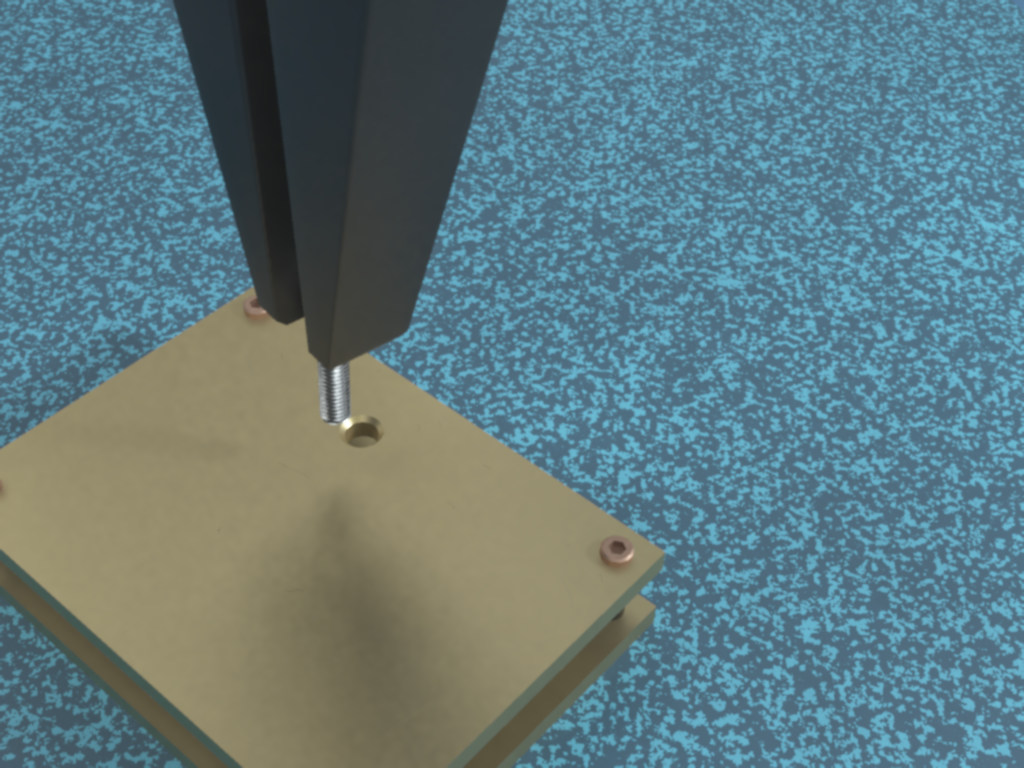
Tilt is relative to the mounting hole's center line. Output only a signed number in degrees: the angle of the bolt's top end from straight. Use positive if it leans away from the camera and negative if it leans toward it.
2
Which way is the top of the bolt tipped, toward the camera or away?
away
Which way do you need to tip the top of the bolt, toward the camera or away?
toward
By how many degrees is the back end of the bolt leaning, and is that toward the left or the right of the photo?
2°, toward the right.
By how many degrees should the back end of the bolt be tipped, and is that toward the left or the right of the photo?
2°, toward the left.
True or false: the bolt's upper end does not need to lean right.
true
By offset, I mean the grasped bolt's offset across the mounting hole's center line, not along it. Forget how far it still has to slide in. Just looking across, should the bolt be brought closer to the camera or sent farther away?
farther away
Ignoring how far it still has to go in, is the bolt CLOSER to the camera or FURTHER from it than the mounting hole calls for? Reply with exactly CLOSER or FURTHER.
CLOSER
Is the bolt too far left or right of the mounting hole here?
left
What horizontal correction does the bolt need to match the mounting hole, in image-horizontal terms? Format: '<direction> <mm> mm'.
right 4.0 mm
